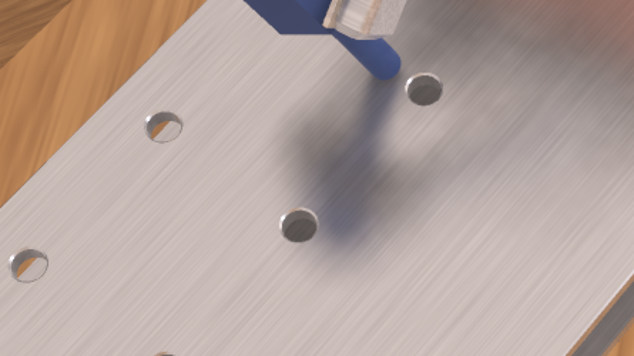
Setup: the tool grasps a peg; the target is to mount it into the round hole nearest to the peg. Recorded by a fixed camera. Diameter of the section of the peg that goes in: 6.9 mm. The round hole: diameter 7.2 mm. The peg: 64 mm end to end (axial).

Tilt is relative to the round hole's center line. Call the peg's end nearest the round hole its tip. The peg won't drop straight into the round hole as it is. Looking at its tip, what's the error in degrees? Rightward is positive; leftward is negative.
+17.0°

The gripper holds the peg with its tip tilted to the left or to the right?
The tip is tilted to the right.

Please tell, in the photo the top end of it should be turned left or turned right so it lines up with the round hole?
right

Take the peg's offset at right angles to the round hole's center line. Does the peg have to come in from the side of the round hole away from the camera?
Yes

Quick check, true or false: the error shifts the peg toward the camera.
False

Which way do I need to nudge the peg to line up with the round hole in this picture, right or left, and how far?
Right, 6.9 mm

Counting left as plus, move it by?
-6.9 mm

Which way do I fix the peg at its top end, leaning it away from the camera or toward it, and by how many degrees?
Away from the camera, 4.9°

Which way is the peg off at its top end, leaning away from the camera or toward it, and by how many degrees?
Toward the camera, 4.9°

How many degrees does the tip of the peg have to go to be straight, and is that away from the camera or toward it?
4.9°, toward the camera
